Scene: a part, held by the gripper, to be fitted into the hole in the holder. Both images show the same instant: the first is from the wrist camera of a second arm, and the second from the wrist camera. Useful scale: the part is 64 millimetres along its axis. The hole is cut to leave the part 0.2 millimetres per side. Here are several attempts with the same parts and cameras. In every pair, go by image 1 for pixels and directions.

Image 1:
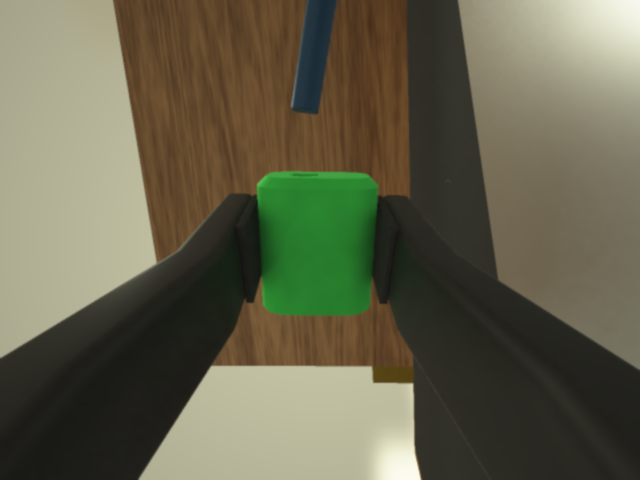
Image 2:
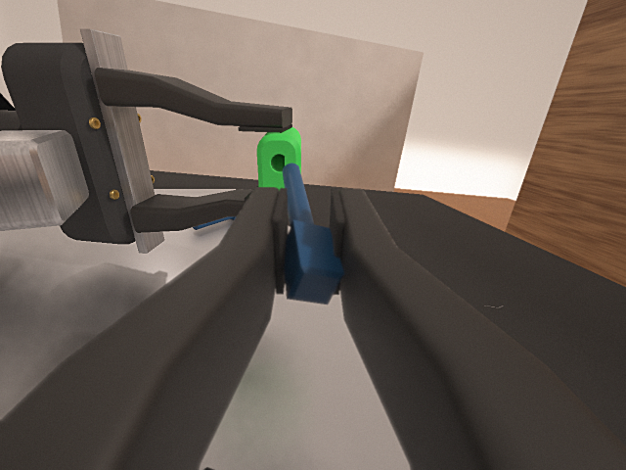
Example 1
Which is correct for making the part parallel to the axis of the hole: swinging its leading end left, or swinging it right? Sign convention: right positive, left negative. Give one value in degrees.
10

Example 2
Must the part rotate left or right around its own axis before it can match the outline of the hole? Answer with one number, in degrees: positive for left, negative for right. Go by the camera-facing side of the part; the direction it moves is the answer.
-18

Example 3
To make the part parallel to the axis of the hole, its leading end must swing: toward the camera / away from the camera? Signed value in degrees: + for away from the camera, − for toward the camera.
6

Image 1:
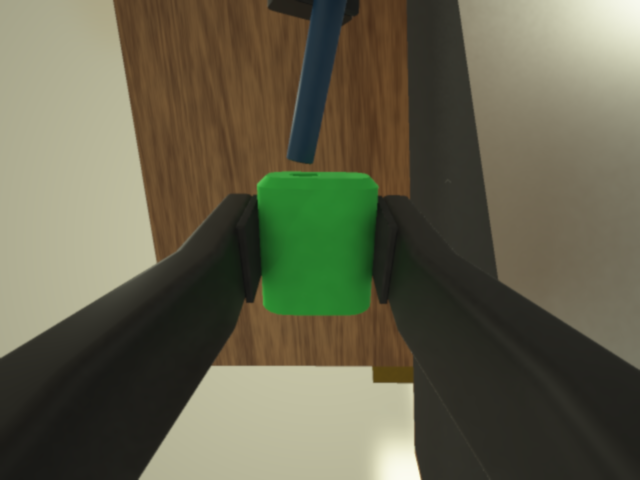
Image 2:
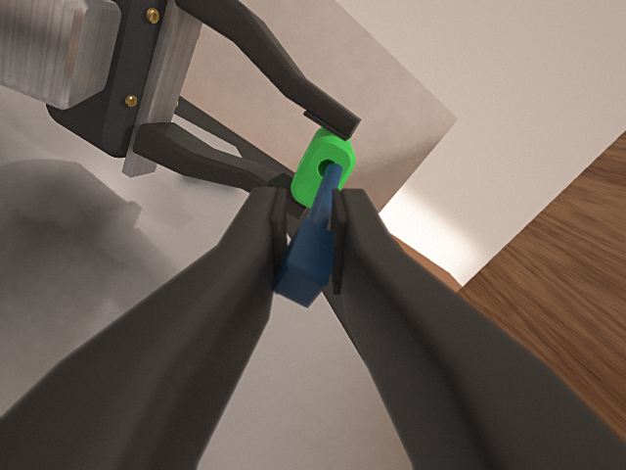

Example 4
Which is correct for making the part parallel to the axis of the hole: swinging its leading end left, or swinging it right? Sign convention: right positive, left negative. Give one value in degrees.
12

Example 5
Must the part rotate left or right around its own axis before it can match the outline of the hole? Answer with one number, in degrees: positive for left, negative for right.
1

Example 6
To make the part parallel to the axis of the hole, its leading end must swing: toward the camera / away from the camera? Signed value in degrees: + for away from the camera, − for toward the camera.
-3

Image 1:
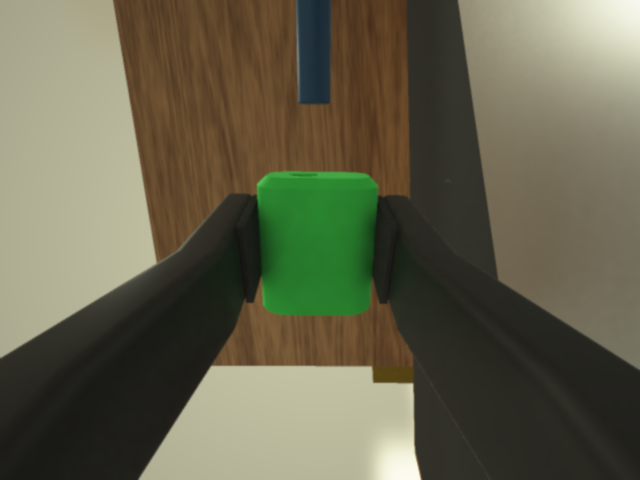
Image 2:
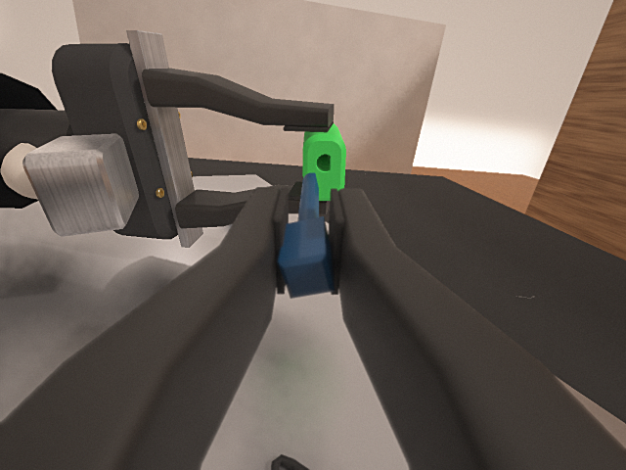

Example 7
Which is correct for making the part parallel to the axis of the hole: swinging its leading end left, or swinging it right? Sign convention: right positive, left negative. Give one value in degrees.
-1

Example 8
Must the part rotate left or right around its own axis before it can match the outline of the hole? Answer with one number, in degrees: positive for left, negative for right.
13

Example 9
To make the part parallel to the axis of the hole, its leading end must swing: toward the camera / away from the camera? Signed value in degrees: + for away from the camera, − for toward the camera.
-1

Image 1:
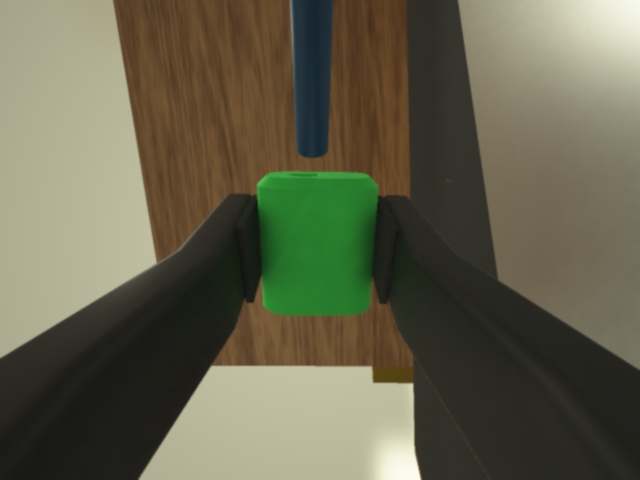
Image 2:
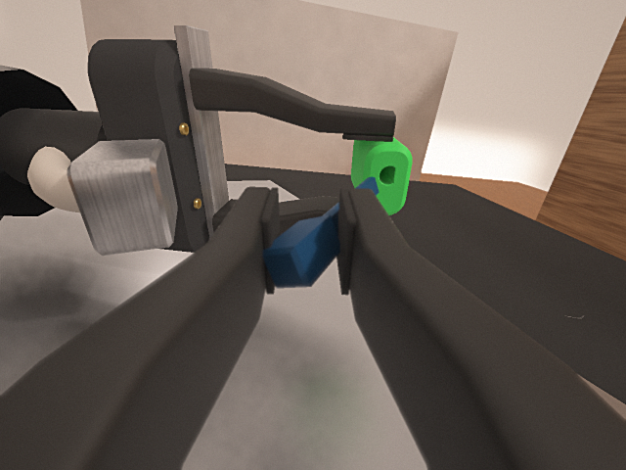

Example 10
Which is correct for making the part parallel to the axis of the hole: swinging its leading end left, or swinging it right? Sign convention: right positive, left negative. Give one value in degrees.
-1

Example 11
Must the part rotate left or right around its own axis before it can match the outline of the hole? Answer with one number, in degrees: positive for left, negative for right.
24

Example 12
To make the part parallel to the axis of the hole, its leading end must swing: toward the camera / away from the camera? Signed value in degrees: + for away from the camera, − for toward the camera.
-29

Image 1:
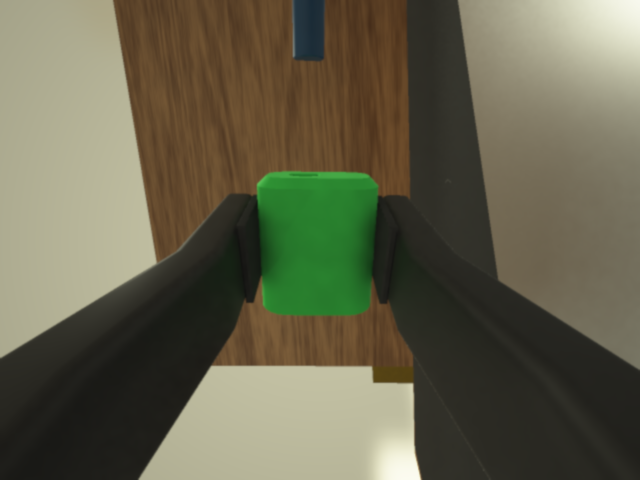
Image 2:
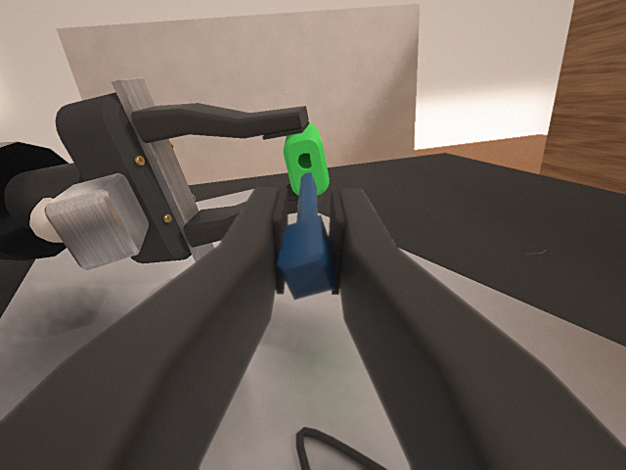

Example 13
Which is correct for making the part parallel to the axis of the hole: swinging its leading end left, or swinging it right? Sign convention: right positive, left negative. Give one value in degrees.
0

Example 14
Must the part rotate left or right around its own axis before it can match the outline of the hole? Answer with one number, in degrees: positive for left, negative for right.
7

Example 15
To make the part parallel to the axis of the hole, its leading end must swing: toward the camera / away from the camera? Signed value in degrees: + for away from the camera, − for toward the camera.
-2

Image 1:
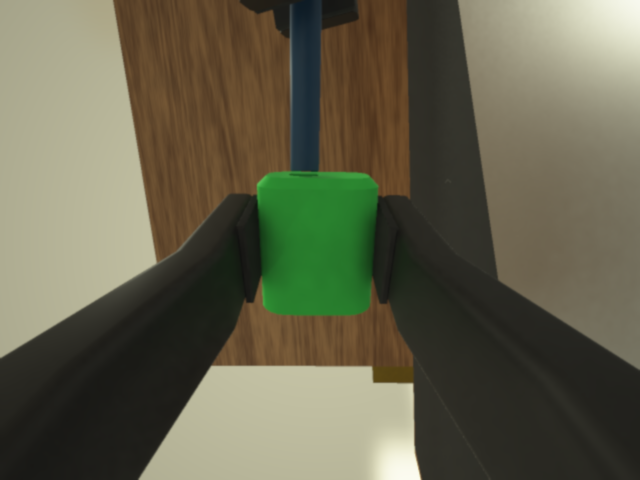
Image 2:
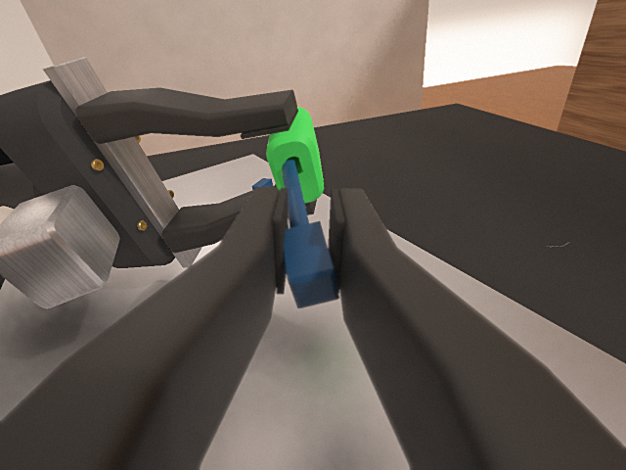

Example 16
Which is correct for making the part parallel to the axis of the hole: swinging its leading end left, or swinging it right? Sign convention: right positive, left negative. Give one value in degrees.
1

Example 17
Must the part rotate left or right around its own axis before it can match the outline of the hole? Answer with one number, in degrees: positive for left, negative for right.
-2

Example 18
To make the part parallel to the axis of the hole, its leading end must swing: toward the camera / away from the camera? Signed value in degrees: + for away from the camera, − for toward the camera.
6
